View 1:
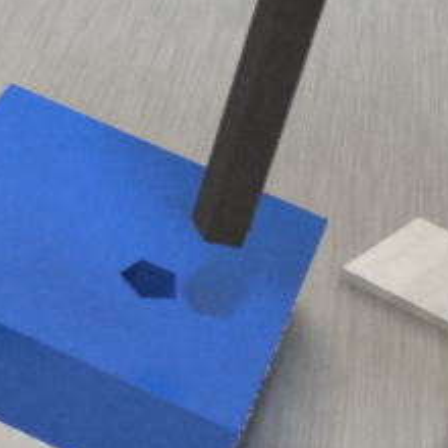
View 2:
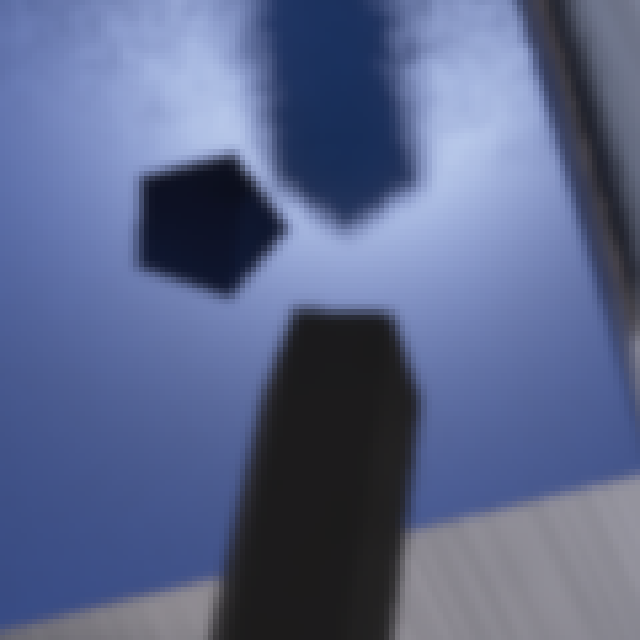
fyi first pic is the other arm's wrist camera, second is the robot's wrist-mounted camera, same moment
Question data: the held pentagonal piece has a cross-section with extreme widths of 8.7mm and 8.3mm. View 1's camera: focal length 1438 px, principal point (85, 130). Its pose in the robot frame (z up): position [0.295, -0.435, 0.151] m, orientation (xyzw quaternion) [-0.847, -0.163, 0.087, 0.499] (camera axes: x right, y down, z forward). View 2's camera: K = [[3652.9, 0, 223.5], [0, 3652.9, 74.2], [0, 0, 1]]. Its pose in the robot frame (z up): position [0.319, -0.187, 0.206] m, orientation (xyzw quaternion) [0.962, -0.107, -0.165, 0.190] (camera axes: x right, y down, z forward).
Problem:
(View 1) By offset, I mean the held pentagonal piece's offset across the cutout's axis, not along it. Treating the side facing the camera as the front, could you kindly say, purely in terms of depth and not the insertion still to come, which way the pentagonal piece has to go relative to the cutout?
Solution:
Toward the back
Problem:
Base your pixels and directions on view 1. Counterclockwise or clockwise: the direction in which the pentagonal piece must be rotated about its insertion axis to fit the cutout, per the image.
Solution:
counterclockwise
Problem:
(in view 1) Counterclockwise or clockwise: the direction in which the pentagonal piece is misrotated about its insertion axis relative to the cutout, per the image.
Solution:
clockwise
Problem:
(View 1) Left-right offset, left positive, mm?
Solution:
-7 mm
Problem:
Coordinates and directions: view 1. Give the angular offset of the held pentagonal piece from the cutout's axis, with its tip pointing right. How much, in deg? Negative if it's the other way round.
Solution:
3
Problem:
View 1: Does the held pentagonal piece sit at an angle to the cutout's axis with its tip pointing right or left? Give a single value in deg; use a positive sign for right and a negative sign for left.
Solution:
3
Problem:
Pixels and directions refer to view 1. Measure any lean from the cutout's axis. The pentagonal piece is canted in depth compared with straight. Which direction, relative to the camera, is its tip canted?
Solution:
Toward the camera
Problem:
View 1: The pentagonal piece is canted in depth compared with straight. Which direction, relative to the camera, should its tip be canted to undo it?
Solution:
Away from the camera
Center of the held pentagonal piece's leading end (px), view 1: (220, 230)
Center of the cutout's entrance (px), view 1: (151, 280)
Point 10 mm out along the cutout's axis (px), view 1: (169, 229)
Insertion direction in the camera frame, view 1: [-0.25, 0.80, 0.55]
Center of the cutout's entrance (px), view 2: (206, 224)
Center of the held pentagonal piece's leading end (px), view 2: (342, 370)
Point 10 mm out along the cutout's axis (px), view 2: (198, 294)
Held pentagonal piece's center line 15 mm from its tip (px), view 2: (321, 494)
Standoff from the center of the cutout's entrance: 16 mm
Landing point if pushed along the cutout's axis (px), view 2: (345, 251)
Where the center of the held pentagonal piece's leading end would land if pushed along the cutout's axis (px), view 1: (188, 314)
